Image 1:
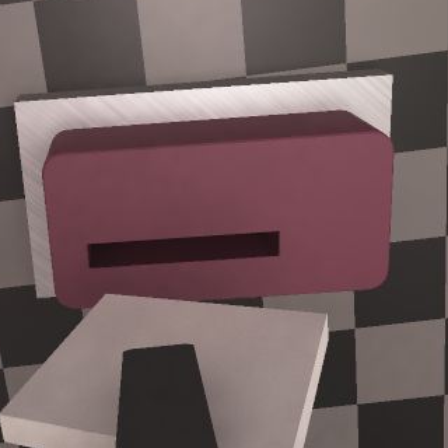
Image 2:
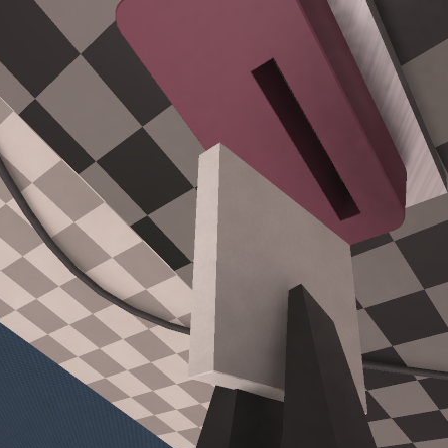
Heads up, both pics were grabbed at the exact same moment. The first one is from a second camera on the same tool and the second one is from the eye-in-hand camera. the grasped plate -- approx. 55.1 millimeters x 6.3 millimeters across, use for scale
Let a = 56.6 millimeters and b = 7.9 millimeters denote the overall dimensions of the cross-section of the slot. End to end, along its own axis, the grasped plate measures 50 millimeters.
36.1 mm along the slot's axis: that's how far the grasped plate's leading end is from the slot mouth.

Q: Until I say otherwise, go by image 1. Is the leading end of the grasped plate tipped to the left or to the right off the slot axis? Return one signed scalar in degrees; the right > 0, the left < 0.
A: 24
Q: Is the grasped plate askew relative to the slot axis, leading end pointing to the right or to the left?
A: right
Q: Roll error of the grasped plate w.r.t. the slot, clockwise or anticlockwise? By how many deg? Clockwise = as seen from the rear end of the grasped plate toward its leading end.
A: anticlockwise, 3°
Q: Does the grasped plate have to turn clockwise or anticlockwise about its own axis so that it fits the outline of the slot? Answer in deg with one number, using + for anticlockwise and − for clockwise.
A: -3
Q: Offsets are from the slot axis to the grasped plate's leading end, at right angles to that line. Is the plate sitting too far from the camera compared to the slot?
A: Yes
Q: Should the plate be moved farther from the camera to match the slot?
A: No
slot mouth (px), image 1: [183, 250]
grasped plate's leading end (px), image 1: [209, 314]
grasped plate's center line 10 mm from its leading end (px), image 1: [197, 335]
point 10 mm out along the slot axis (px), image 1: [187, 265]
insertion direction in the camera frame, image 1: [0.00, -0.28, 0.96]
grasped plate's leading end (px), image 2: [286, 206]
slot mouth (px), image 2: [310, 149]
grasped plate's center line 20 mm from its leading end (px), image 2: [288, 274]
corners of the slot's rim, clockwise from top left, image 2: [250, 72], [273, 58], [360, 213], [340, 221]
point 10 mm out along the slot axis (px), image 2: [305, 165]
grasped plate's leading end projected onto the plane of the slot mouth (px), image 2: [308, 141]
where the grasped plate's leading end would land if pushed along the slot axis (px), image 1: [192, 252]
